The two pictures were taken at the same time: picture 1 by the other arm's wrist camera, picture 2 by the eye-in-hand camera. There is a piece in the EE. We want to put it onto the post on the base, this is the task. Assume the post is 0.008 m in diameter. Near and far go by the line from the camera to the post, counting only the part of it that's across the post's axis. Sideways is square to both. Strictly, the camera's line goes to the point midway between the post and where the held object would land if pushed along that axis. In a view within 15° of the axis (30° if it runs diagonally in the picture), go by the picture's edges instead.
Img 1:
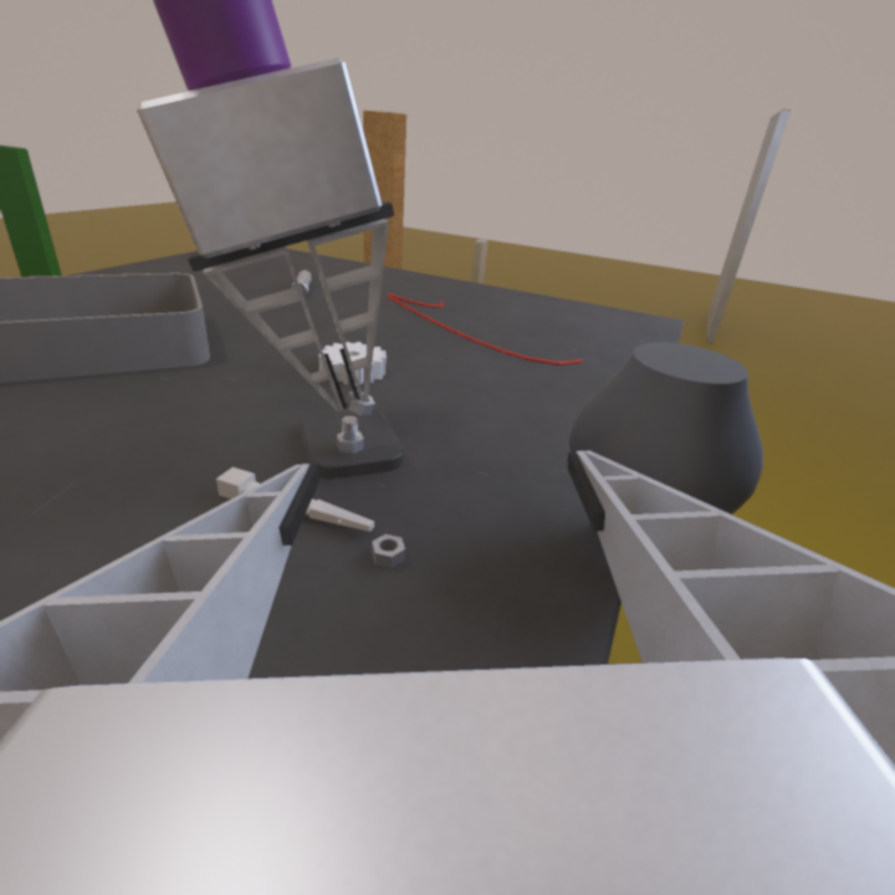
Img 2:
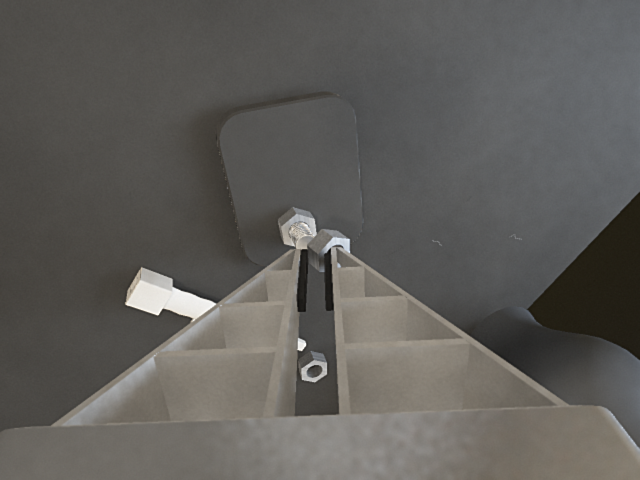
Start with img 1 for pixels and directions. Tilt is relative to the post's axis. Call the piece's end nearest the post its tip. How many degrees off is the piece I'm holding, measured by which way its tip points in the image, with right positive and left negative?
-19°
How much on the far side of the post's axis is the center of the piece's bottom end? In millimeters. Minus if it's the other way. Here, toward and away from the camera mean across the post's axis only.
+2.0
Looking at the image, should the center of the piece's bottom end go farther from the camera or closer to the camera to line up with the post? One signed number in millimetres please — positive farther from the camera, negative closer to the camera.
-2.0
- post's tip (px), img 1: [349, 419]
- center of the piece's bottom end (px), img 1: [357, 408]
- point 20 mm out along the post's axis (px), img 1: [349, 384]
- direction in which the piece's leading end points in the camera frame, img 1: [-0.40, 0.80, 0.44]
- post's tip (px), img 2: [306, 244]
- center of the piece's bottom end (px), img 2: [322, 246]
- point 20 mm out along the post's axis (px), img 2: [322, 274]
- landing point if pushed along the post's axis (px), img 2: [318, 239]
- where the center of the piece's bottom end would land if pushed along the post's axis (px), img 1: [357, 417]
